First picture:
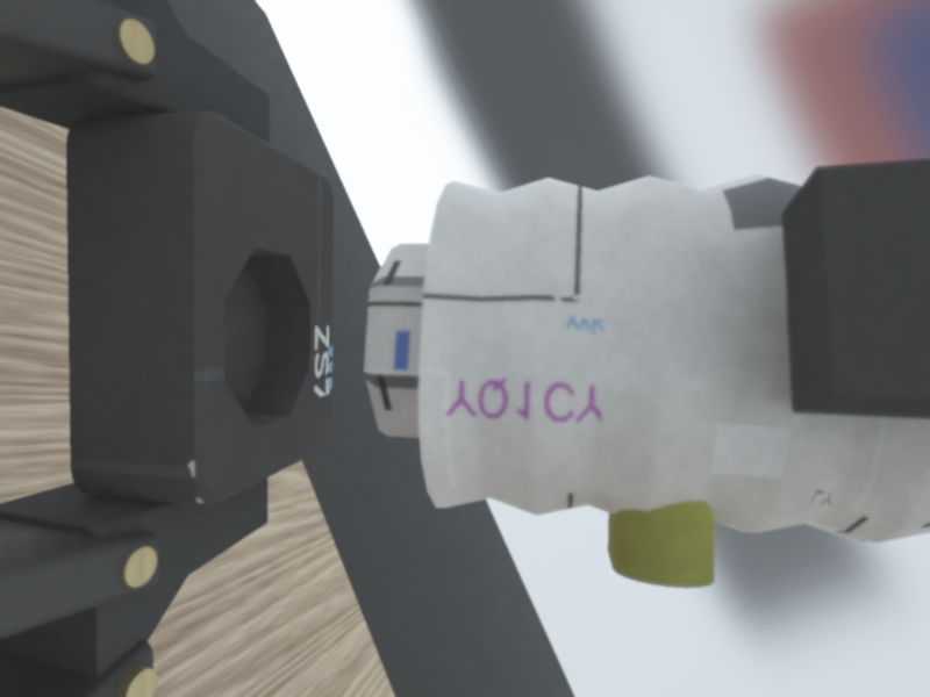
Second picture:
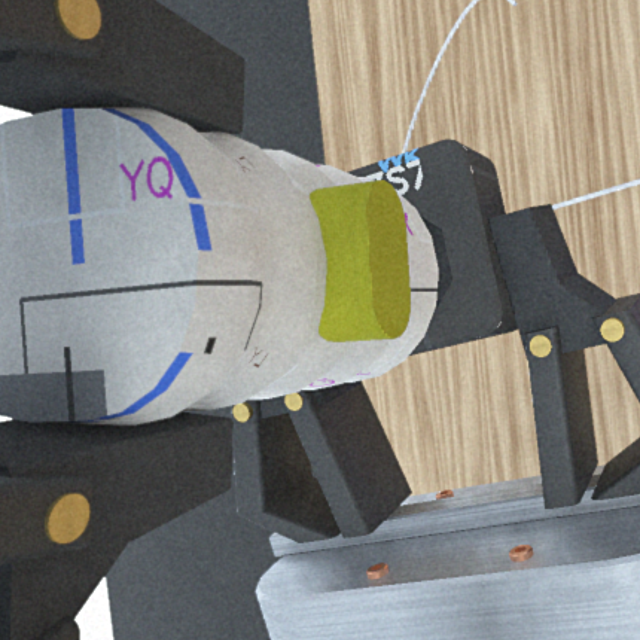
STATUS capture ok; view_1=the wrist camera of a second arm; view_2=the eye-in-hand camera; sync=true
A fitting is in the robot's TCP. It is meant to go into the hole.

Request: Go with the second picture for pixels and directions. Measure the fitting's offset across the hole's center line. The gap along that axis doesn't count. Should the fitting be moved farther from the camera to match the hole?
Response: Yes
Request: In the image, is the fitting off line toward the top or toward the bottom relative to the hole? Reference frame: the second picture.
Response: Toward the bottom
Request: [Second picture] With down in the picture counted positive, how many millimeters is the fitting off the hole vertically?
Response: 3 mm
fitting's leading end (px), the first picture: (395, 342)
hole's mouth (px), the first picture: (273, 337)
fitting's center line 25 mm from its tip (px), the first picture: (577, 347)
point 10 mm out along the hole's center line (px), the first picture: (335, 339)
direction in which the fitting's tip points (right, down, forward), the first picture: [-0.98, -0.03, 0.18]
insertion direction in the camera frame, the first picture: [-0.98, -0.03, 0.18]
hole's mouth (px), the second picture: (392, 269)
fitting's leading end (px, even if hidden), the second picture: (347, 282)
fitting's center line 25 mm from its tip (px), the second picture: (266, 278)
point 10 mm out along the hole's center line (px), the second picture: (369, 267)
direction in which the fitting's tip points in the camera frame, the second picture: [0.35, -0.03, 0.94]
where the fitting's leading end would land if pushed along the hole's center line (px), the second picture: (395, 284)
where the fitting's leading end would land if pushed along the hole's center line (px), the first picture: (262, 338)
